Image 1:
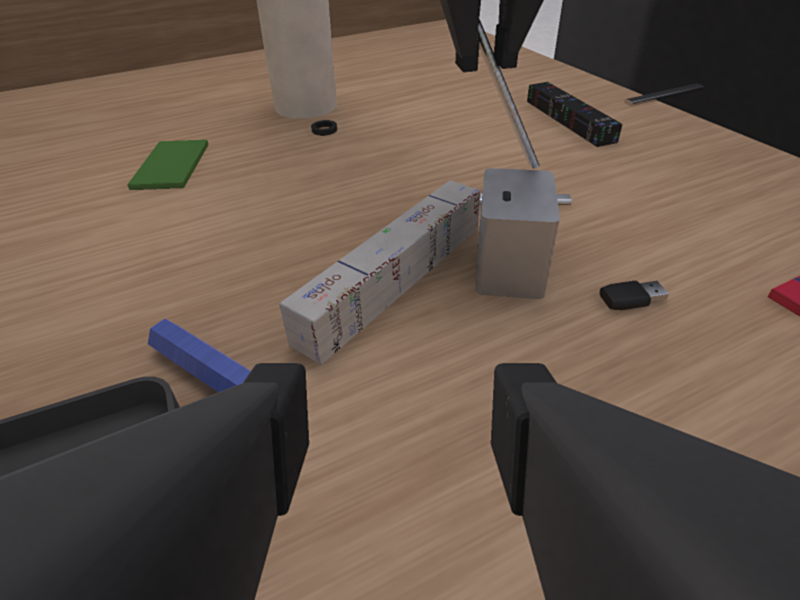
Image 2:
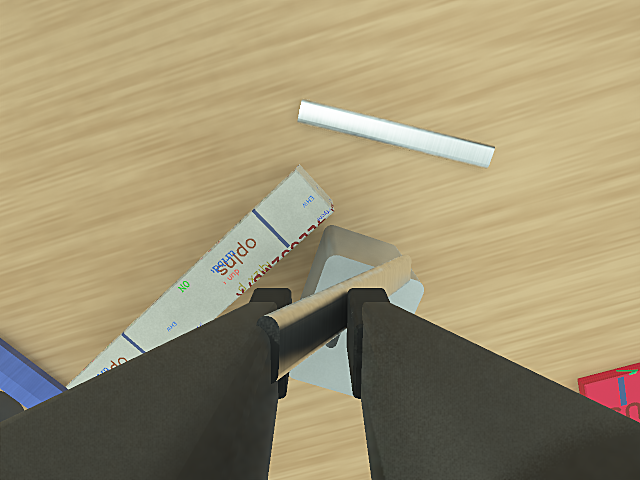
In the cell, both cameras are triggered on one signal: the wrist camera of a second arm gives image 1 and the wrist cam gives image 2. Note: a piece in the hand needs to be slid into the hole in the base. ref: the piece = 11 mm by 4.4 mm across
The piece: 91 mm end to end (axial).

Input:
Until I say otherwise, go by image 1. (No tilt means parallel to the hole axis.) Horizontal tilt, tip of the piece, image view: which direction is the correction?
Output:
Left

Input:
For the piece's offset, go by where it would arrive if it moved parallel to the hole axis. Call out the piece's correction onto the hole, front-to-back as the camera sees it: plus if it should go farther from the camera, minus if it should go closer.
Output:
-35.8 mm

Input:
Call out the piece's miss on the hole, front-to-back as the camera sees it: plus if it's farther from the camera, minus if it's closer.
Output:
+35.8 mm

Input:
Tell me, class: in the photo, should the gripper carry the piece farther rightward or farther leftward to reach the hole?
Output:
It should carry it farther leftward.

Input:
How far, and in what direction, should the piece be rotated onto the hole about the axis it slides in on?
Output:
19 degrees clockwise
